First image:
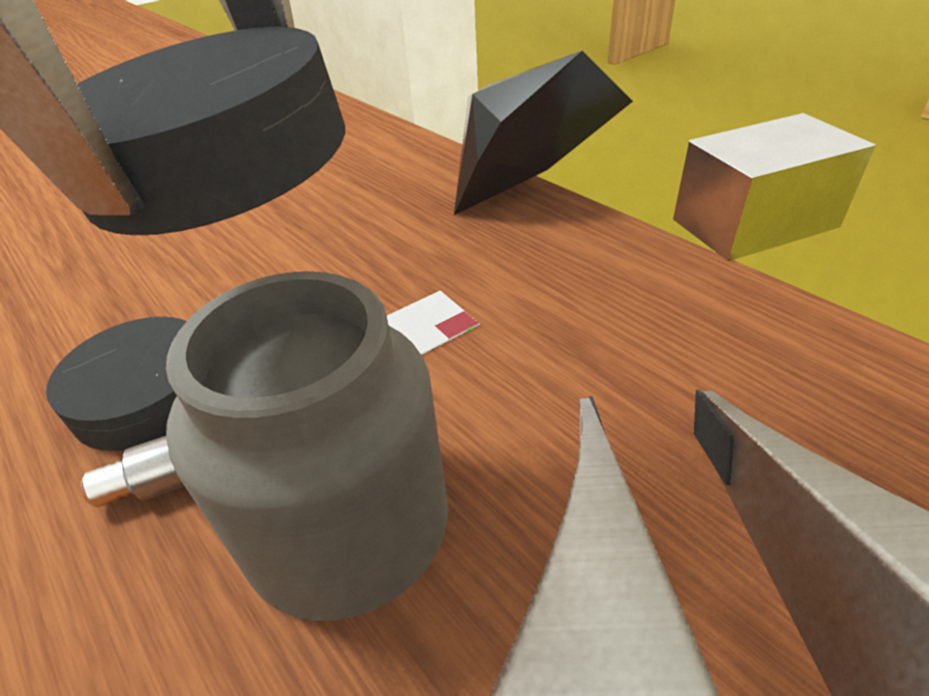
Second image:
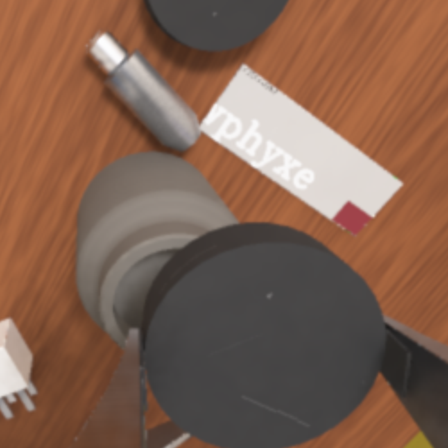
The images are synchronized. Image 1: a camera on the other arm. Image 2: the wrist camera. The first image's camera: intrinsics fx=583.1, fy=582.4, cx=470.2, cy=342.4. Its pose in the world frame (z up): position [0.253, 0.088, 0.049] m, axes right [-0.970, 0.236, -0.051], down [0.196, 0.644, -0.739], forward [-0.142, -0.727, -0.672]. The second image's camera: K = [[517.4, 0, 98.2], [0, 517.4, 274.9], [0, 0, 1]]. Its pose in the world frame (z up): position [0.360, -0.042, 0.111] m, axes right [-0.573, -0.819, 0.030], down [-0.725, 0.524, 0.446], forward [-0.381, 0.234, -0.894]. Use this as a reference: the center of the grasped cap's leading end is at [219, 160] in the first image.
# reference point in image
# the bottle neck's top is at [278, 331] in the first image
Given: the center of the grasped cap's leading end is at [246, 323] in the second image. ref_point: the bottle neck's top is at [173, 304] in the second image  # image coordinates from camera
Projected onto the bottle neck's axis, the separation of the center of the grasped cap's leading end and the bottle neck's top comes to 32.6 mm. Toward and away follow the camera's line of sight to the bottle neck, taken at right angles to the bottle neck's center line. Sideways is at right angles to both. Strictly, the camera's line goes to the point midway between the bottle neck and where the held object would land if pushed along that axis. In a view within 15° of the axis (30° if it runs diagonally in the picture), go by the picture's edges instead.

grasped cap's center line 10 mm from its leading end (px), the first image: [195, 112]
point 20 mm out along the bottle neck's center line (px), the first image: [251, 255]
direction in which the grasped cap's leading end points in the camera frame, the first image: [0.17, 0.71, 0.69]
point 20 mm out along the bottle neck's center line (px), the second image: [184, 338]
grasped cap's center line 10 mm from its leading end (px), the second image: [255, 341]
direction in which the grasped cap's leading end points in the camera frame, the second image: [0.04, -0.36, 0.93]
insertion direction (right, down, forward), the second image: [-0.03, -0.45, 0.89]
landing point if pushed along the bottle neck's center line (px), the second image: [216, 267]
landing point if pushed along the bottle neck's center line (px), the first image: [265, 288]
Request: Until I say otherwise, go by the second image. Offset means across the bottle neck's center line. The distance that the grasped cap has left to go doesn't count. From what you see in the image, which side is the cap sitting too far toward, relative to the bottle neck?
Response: The right
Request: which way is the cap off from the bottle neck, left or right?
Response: right
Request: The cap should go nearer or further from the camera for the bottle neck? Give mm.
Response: Further, 6.5 mm.
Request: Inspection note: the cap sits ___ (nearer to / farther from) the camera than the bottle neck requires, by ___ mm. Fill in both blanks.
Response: Nearer to, 6.5 mm
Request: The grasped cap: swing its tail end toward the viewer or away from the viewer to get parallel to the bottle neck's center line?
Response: away
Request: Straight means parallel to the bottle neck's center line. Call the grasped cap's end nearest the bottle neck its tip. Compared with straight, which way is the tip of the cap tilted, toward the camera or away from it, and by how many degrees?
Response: Away from the camera, 7°
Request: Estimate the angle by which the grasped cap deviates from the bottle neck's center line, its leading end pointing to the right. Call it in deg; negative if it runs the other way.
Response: 1
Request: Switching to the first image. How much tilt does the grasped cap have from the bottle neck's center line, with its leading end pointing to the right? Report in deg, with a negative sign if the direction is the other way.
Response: 7
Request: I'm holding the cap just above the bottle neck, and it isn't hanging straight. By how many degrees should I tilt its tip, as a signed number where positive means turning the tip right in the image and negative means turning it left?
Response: -7°
